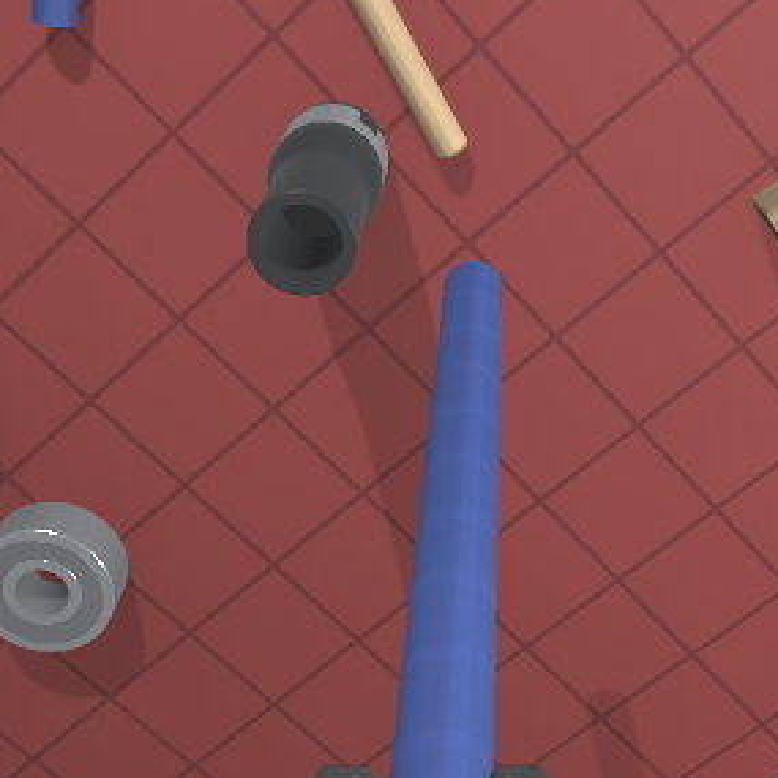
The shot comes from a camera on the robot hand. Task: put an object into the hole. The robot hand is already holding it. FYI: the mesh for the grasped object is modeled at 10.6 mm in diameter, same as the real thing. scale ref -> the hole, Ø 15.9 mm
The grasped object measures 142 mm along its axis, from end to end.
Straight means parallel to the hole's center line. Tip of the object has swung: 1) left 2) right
2
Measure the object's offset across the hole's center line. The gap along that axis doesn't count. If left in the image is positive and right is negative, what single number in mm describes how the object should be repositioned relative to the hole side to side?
+32.7 mm
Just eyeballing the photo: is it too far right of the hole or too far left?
It's too far right.
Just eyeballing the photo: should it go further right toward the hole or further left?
It should go further left.
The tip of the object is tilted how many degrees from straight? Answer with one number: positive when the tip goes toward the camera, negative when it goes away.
+10°
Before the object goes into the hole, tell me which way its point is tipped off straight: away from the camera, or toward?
Toward
